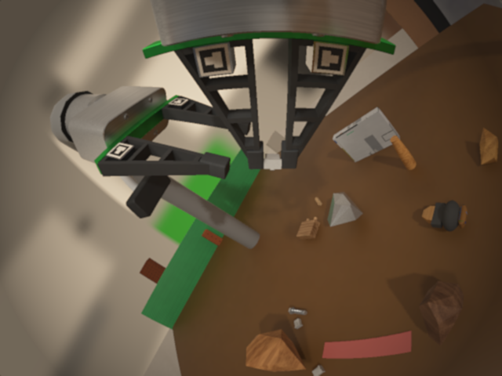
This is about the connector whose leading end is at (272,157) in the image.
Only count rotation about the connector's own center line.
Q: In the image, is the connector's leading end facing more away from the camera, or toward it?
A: Away
